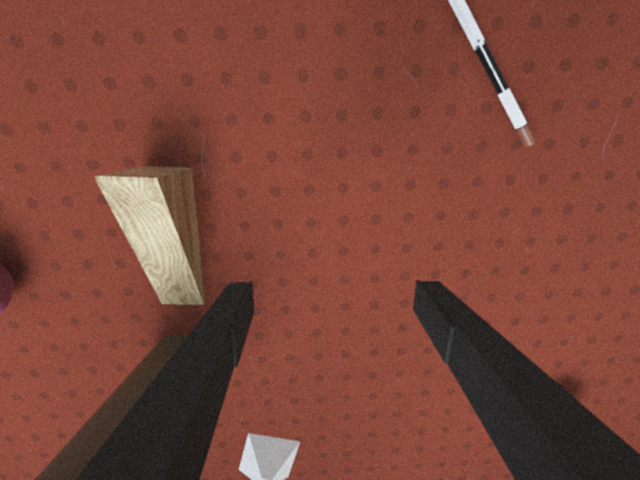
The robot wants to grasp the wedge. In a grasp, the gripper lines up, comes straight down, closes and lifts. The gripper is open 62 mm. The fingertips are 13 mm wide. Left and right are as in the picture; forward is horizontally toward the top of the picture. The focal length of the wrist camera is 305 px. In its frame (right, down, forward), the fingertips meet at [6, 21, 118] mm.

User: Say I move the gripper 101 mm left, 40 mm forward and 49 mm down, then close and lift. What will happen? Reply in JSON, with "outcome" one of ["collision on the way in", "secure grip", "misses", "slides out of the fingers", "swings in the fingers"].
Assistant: {"outcome": "misses"}

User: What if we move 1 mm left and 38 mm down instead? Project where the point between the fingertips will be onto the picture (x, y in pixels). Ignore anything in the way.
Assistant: [326, 258]

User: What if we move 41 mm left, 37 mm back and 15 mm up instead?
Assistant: [226, 405]

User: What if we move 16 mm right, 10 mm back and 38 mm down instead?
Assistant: [359, 275]

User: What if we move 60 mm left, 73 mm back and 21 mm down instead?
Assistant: [214, 402]

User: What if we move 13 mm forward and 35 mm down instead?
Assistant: [329, 235]

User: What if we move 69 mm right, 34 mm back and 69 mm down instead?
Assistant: [432, 286]

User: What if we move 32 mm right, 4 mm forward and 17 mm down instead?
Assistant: [404, 265]
